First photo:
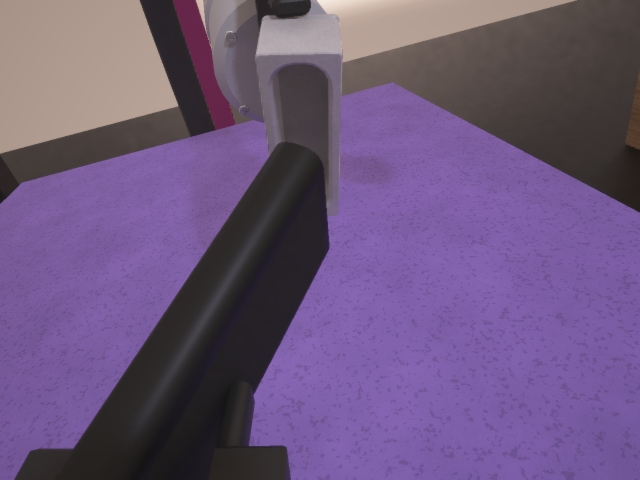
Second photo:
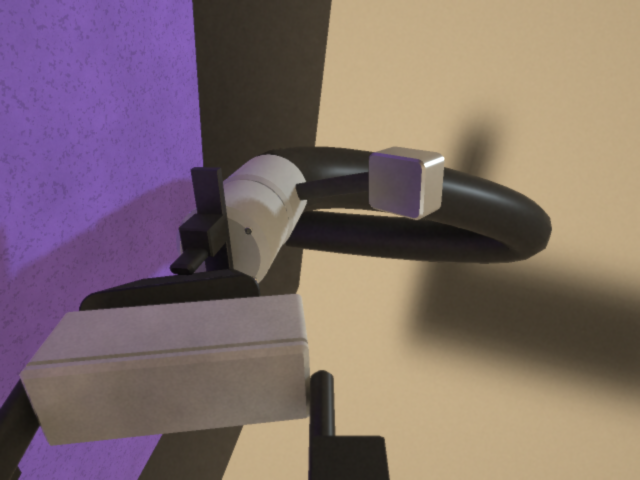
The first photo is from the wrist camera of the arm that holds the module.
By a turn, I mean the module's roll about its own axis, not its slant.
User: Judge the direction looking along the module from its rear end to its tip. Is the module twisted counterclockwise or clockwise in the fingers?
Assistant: counterclockwise
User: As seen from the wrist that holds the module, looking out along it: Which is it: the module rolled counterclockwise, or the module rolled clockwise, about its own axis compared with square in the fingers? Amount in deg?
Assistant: counterclockwise, 2°
